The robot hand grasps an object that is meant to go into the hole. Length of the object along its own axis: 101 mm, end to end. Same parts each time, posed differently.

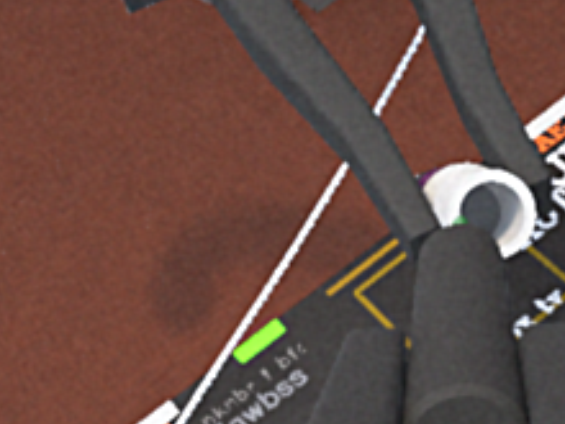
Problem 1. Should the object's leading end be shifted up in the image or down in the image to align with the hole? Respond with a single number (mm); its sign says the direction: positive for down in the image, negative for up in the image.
-1.0
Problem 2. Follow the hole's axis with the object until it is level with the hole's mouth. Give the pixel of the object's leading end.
(457, 220)

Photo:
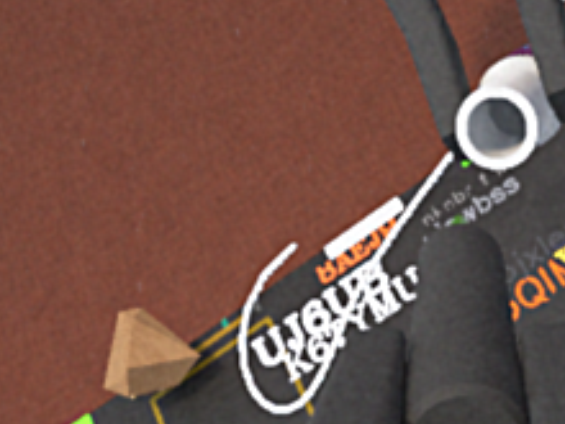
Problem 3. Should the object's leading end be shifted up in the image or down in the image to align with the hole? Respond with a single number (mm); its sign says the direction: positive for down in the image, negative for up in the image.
-12.5
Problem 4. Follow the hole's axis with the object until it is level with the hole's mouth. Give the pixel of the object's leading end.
(485, 188)

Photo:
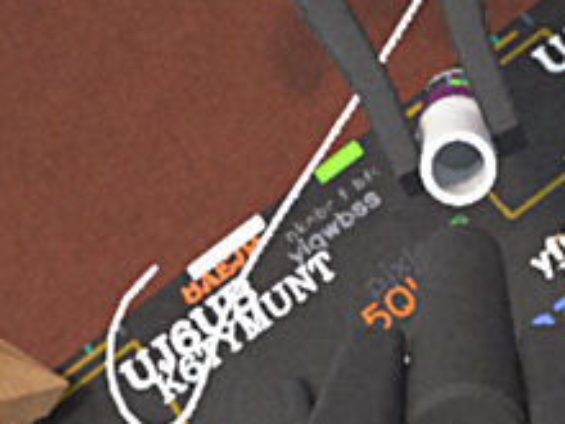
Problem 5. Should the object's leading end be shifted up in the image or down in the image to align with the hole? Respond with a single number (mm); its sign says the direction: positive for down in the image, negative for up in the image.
0.0
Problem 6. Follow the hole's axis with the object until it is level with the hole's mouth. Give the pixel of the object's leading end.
(458, 168)

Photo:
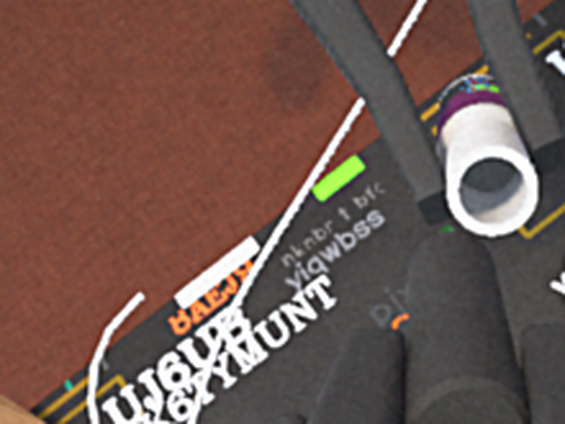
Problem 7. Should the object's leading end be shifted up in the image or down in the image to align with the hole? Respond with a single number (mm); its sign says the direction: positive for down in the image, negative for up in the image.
-7.5
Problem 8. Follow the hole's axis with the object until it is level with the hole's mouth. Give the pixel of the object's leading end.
(447, 231)

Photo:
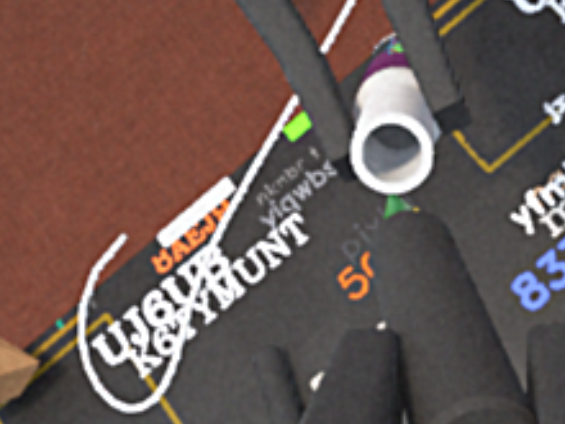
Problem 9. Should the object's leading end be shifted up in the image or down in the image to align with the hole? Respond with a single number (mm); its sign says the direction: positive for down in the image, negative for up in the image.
-1.3
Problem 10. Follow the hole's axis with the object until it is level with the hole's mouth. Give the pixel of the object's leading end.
(399, 159)

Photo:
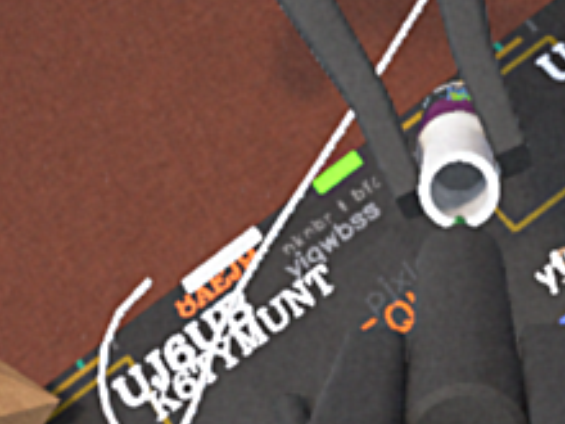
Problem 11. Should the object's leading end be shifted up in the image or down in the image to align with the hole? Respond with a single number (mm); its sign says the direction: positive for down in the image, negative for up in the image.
1.1
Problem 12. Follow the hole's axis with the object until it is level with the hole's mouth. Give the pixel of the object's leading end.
(459, 184)
